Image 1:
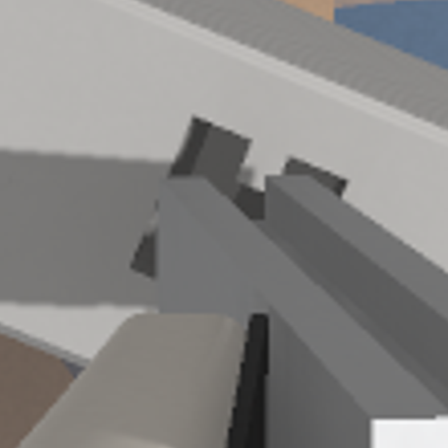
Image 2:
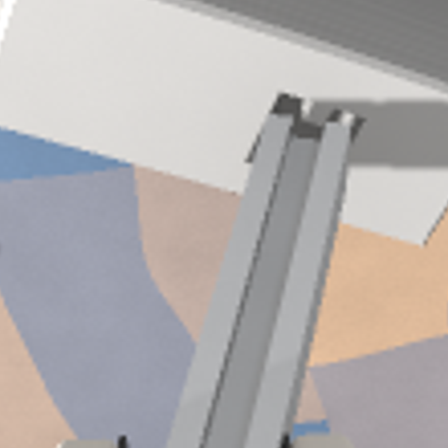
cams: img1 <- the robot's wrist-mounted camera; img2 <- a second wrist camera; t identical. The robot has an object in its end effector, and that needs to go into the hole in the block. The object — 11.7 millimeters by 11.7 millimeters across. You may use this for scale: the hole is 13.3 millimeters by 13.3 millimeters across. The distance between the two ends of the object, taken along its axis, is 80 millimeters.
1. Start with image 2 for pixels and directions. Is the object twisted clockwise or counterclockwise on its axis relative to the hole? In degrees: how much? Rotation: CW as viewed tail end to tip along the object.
Counterclockwise, 21°

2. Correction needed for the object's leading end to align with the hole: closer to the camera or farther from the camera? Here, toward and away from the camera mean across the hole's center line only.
Farther

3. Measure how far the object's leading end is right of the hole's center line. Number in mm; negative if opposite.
0
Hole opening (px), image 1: (238, 224)
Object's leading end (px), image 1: (232, 251)
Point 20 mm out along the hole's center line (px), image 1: (211, 280)
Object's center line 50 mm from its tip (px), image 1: (363, 396)
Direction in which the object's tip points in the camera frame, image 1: [-0.23, -0.05, 0.97]
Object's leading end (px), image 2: (307, 151)
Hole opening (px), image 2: (304, 140)
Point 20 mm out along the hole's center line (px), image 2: (316, 231)
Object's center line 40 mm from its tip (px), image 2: (252, 365)
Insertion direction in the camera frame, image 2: [-0.02, -0.69, 0.73]
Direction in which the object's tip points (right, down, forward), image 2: [0.21, -0.71, 0.67]
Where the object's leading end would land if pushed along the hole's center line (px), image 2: (305, 133)
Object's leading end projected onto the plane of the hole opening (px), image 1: (238, 240)
